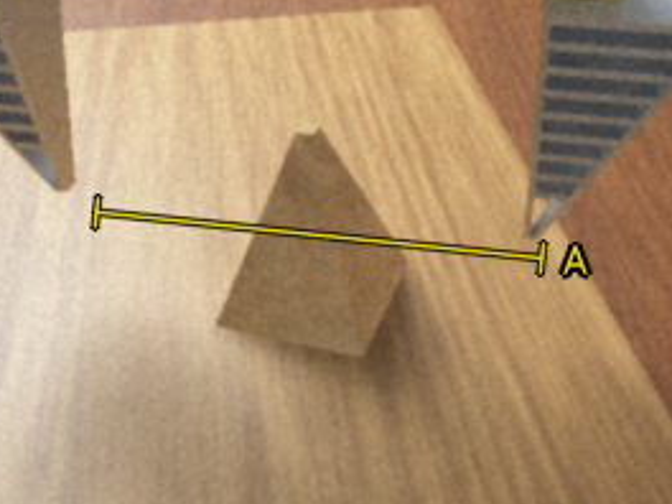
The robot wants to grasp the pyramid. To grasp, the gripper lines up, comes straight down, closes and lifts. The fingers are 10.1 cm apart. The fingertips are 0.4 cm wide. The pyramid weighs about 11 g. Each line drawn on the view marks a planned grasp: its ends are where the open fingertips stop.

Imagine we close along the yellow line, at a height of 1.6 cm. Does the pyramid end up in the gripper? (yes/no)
yes
